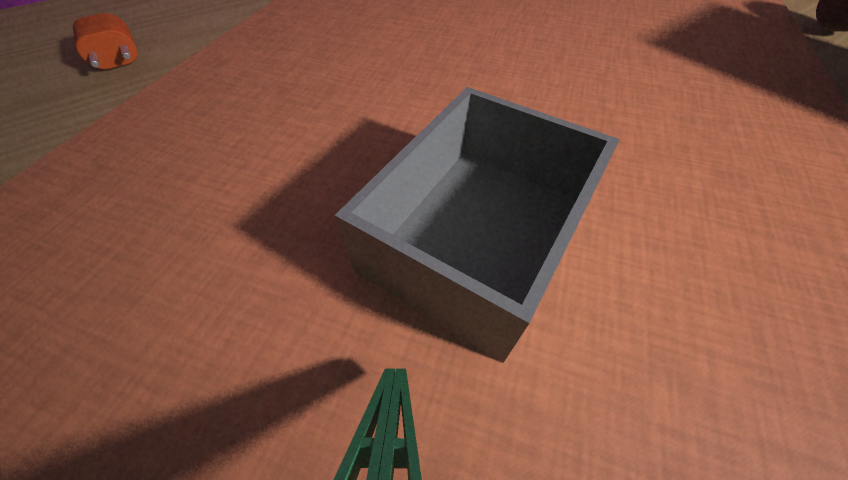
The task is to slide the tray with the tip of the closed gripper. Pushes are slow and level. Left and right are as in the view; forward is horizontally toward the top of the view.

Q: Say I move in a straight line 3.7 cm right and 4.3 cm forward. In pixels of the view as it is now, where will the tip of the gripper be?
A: [493, 263]

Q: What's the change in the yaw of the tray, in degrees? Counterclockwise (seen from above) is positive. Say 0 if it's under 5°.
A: 15

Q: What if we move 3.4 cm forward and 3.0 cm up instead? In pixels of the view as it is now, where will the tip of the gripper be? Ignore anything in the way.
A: [394, 236]
